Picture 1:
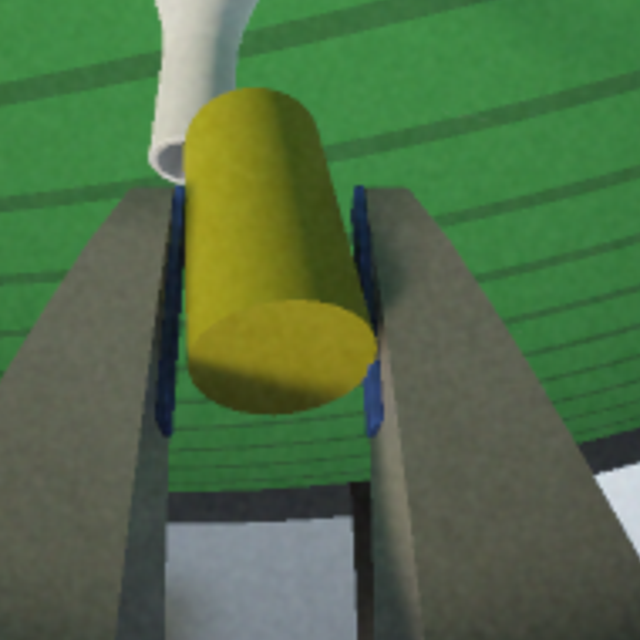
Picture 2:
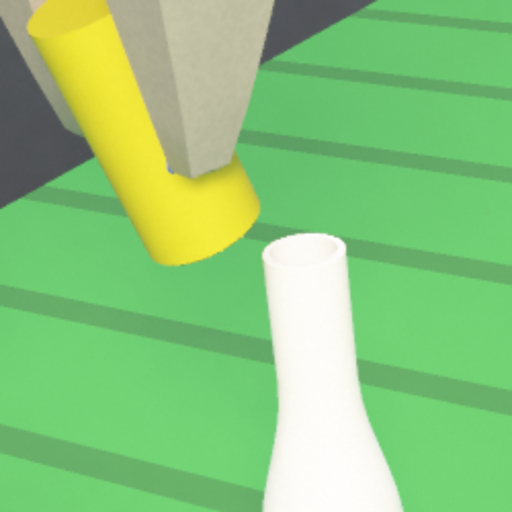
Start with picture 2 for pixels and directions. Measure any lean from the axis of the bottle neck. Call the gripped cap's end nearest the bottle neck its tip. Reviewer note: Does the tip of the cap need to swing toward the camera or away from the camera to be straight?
The tip needs to swing 6° toward the camera.
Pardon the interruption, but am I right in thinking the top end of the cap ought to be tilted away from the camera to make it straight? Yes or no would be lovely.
Yes
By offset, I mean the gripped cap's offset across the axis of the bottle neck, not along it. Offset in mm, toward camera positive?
-1.3 mm
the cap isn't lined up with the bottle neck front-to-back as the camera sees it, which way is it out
back, away from the camera
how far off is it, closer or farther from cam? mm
farther, 1.3 mm
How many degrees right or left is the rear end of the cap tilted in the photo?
18° left.
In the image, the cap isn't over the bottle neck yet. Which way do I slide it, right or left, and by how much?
Right, 11.7 mm
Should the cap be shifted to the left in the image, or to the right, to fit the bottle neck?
It should be shifted to the right.
